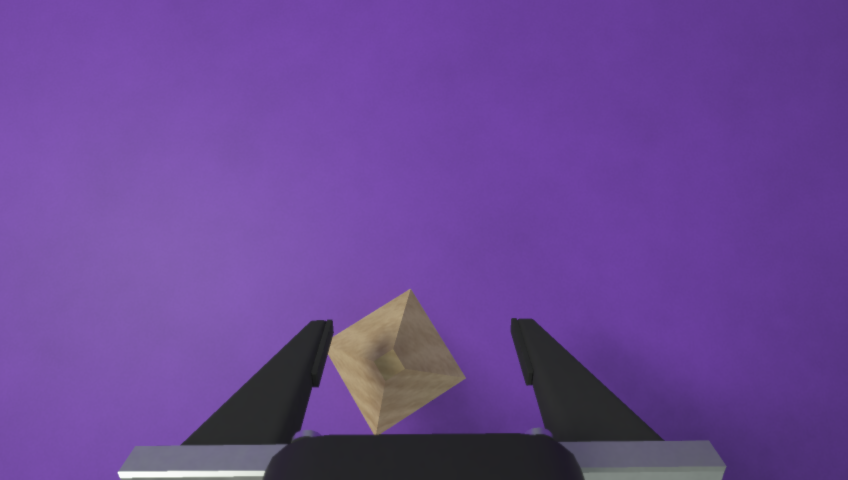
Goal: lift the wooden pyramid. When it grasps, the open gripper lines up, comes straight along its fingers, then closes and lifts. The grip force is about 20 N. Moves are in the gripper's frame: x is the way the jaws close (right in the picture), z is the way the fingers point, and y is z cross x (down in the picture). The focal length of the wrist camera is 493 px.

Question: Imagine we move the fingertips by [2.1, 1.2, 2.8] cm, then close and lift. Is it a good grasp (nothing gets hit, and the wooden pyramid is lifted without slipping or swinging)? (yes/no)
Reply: no

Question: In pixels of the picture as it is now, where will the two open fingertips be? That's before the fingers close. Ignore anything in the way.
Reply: [418, 306] and [559, 305]

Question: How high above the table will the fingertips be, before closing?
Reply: 0.5 cm
